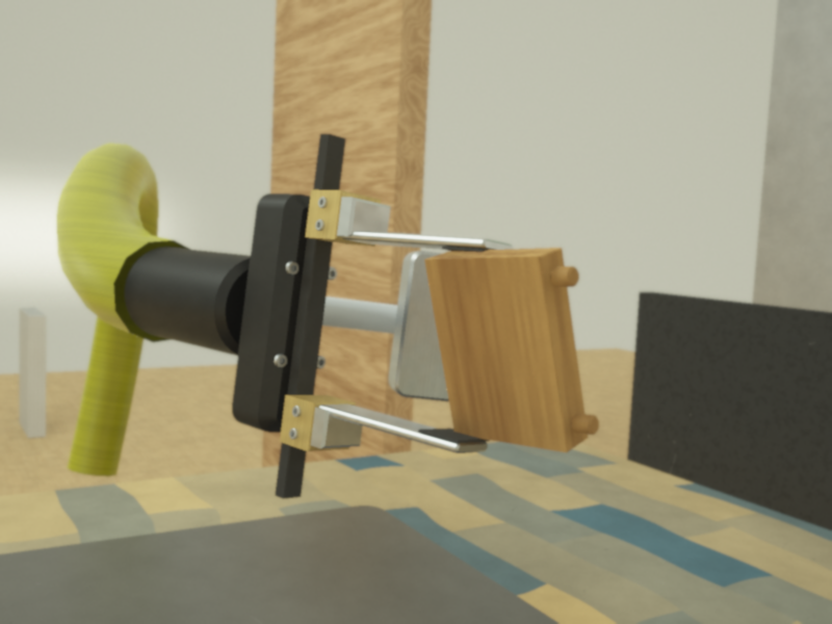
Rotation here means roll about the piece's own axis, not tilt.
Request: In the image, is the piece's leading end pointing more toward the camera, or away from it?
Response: toward
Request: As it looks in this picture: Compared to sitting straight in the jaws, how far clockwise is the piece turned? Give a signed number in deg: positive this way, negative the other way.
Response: -19.9
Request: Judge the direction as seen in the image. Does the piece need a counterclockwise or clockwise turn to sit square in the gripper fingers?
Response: clockwise
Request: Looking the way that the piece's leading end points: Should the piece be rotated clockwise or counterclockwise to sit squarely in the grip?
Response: counterclockwise
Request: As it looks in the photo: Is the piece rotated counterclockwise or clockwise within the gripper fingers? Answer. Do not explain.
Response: counterclockwise
